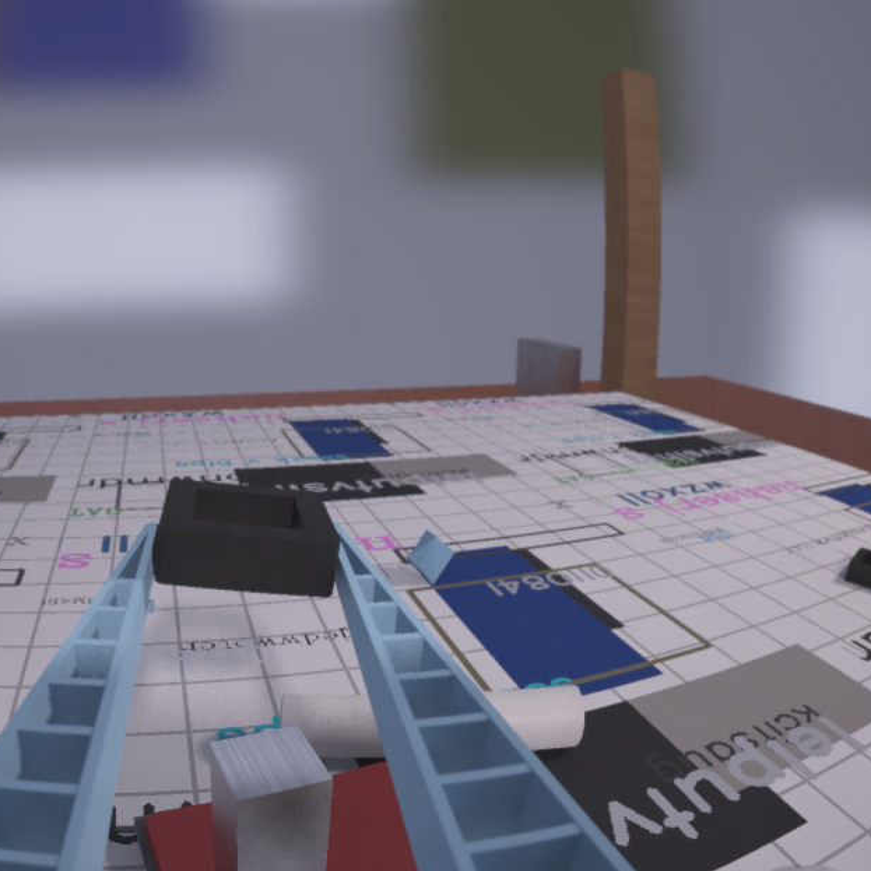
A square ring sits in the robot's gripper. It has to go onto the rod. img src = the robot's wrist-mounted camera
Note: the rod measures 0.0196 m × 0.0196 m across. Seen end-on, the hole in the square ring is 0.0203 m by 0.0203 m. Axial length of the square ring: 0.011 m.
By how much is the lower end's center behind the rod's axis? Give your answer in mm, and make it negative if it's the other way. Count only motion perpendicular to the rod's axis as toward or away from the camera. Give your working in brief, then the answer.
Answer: Lower end at (241, 559), rod at (268, 760)
Gap along the axis ≈ 38.7 mm
Pushed straight on, it lands at (243, 716)
Its miss has a component of 44.8 px away from the viewer
Scale that way ≈ 2.8 px/mm
Offset = 44.8 / 2.8 = 16.0 mm
So: 16.0

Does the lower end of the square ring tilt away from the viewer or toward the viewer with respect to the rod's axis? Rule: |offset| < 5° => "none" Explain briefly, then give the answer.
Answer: Lower end at (241, 559)
10 mm back along its center line: (247, 511)
If it were straight, that would be at (241, 512)
The difference has a component of 0.6 px away from the viewer
At about 1.74 px/mm, that's 0.6 / 1.74 = 0.3 mm
Its top leans asin(0.3 / 10) = 2° that way, so its lower end points toward the viewer
So: none

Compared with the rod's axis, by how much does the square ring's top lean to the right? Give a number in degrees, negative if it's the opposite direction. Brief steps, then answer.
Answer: Lower end at (241, 559)
10 mm back along its center line: (247, 511)
If it were straight, that would be at (241, 512)
The difference has a component of 5.8 px to the right
At about 5.14 px/mm, that's 5.8 / 5.14 = 1.1 mm
Its top leans asin(1.1 / 10) = 6° that way, so its lower end points to the left
So: 6

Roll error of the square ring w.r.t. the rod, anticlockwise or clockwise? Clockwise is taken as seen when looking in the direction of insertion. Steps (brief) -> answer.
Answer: Across its lower end, its midline runs from (160, 551) to (322, 565)
Matched to the rod, that would run from (162, 560) to (316, 556)
So it's rolled about 16° clockwise
So: clockwise

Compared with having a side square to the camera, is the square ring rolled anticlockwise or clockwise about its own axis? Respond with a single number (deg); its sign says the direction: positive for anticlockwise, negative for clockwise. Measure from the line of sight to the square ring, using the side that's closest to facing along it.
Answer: 4
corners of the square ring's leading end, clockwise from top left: (167, 525), (312, 537), (333, 598), (153, 584)
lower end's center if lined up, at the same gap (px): (269, 594)
